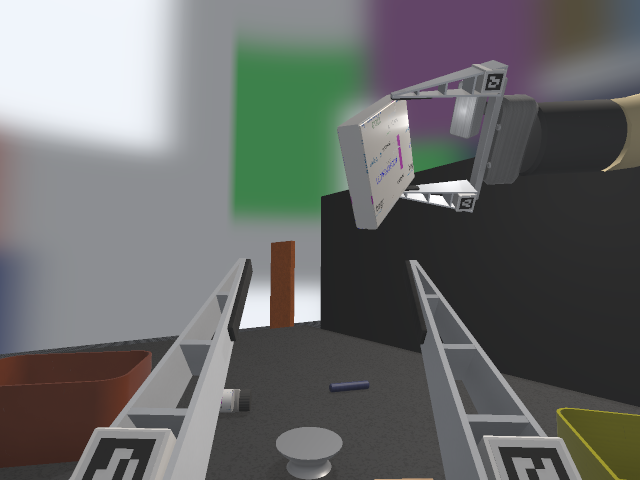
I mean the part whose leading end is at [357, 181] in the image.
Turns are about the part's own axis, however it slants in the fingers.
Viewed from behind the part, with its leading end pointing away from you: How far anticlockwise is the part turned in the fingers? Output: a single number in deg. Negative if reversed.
-13

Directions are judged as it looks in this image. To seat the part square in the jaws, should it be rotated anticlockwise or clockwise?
Clockwise

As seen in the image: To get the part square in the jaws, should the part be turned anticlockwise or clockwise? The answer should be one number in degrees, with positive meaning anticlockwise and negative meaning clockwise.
-13

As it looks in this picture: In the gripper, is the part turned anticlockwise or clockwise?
Anticlockwise
